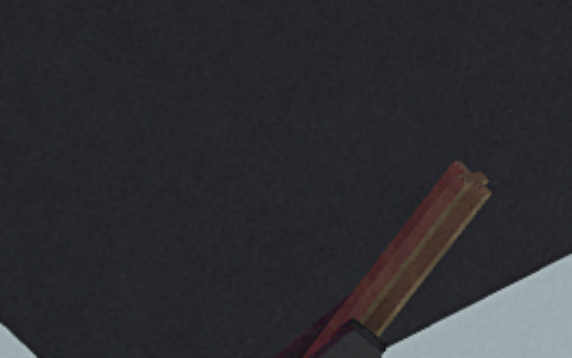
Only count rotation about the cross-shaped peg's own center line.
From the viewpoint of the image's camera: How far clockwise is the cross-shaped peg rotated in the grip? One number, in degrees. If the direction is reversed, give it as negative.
31

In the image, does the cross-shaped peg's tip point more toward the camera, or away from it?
toward

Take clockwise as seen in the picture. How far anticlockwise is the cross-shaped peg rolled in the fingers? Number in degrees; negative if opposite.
-31
